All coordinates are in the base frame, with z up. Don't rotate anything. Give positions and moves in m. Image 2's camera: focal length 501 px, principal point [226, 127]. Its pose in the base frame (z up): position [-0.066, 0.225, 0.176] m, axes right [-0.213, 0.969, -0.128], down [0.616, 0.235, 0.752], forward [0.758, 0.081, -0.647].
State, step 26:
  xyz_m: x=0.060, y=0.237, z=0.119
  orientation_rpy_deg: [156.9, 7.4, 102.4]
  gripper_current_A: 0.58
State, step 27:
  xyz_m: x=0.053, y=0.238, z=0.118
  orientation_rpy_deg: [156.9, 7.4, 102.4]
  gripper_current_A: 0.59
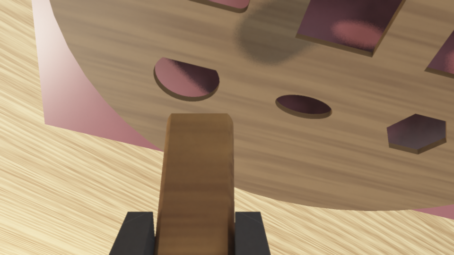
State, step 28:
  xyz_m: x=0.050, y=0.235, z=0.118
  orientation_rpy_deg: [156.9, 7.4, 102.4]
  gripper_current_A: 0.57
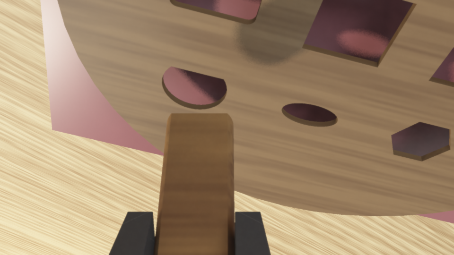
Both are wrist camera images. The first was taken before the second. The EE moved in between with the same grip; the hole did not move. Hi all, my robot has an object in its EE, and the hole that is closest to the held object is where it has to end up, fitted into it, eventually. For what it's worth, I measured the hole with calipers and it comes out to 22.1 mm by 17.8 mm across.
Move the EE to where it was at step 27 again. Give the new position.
x=0.053, y=0.238, z=0.118
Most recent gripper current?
0.57 A
